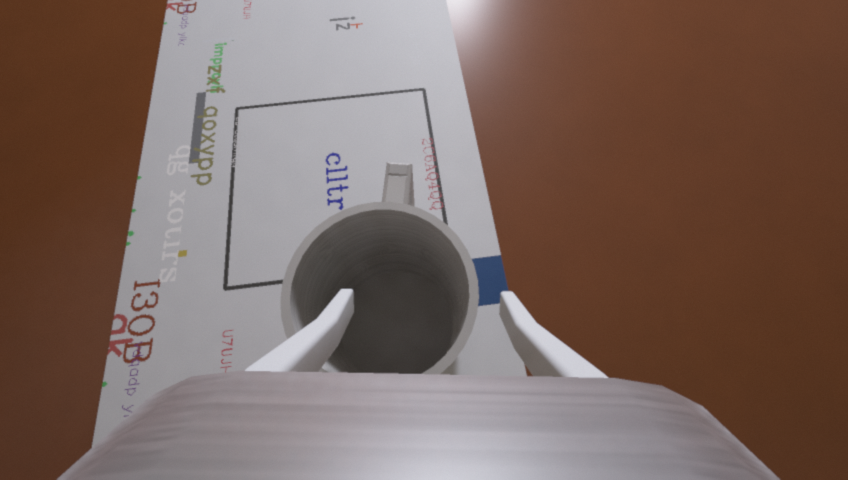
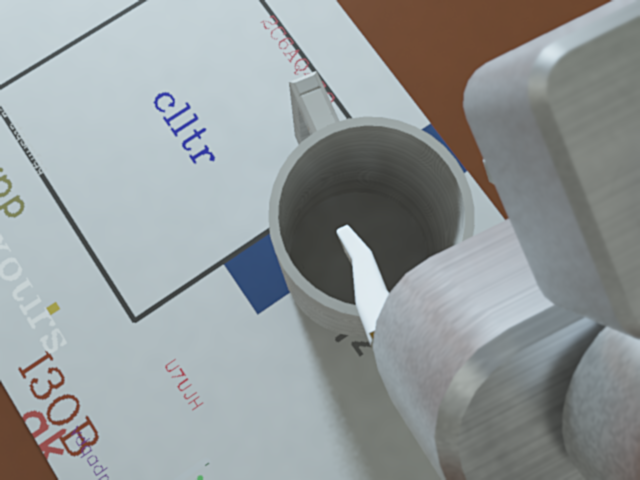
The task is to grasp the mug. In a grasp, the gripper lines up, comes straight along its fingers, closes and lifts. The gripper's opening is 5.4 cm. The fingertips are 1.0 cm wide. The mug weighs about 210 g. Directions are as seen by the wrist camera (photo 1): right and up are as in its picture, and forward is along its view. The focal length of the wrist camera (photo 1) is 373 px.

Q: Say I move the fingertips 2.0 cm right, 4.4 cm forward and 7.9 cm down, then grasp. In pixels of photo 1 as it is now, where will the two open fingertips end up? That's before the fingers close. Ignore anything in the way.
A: [411, 447] and [522, 450]

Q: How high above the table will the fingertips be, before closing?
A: 2.4 cm

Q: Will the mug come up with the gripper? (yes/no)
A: no

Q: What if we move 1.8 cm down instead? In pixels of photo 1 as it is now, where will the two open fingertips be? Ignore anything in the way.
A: [353, 349] and [499, 351]

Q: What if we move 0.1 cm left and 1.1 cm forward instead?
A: [356, 296] and [492, 299]

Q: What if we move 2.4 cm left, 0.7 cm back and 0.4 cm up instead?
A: [282, 292] and [436, 295]

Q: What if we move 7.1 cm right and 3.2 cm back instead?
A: [580, 319] and [771, 323]

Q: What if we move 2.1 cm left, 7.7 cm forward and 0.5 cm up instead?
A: [342, 270] and [436, 272]

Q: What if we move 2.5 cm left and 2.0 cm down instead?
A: [286, 354] and [432, 357]

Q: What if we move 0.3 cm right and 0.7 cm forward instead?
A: [364, 297] and [503, 300]

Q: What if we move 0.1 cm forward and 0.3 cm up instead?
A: [354, 291] and [499, 294]
